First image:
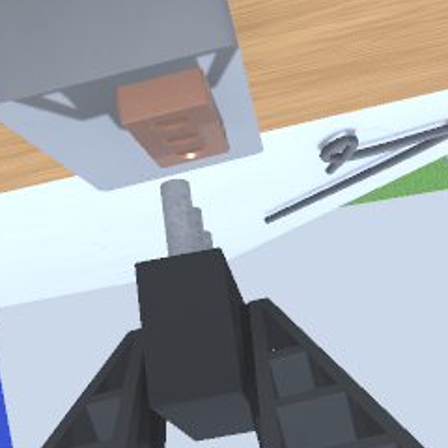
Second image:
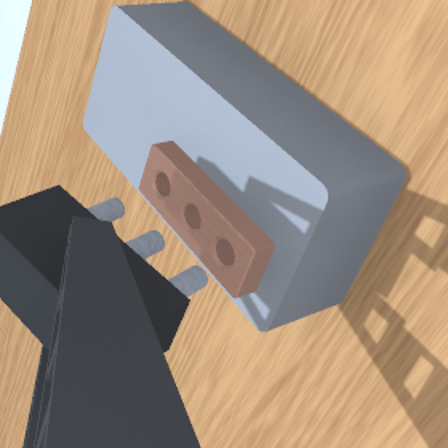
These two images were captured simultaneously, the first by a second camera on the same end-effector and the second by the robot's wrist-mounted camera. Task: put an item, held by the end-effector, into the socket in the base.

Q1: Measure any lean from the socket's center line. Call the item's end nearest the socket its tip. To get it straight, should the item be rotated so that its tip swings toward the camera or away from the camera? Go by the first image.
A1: Toward the camera

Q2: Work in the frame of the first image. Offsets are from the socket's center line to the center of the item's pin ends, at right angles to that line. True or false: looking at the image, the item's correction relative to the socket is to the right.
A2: True

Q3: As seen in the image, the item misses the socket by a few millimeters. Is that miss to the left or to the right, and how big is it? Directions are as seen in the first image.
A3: To the left, 2.0 mm

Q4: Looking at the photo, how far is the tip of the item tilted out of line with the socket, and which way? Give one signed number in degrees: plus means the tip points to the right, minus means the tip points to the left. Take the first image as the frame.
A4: 5°

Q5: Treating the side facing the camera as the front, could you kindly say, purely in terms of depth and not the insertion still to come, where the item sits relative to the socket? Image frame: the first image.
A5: In front of it

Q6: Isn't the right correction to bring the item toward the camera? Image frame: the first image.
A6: No
